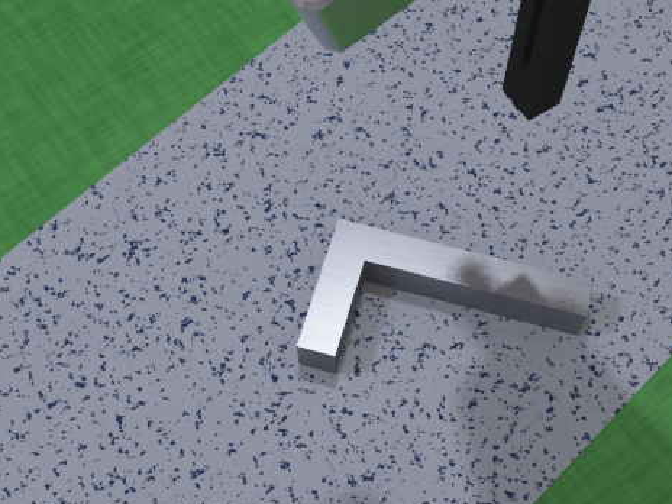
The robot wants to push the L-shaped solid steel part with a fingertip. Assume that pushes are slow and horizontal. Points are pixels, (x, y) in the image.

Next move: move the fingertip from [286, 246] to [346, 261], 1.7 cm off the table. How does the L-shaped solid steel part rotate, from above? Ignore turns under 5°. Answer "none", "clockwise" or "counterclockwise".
none

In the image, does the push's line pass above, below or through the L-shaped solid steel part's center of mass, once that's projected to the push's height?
Through it

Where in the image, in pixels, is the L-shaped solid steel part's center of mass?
[421, 287]
